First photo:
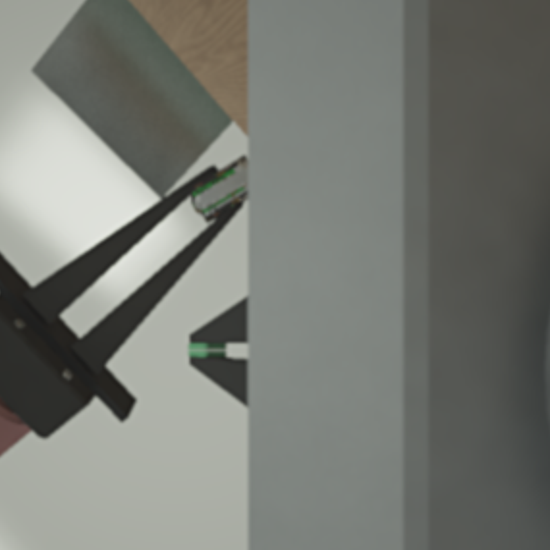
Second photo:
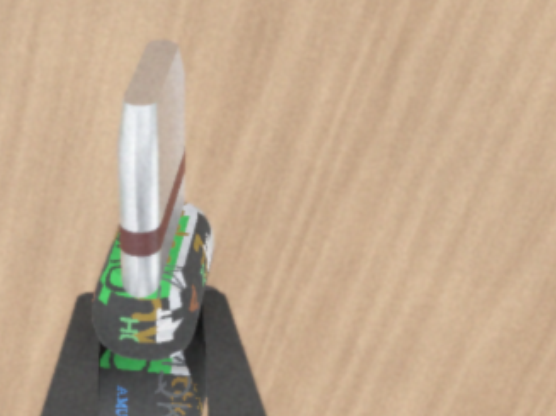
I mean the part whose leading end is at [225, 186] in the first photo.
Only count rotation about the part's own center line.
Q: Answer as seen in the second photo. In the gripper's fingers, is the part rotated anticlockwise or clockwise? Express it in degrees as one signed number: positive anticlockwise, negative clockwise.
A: -11

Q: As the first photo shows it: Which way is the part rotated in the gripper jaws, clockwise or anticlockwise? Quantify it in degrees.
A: Clockwise, 11 degrees
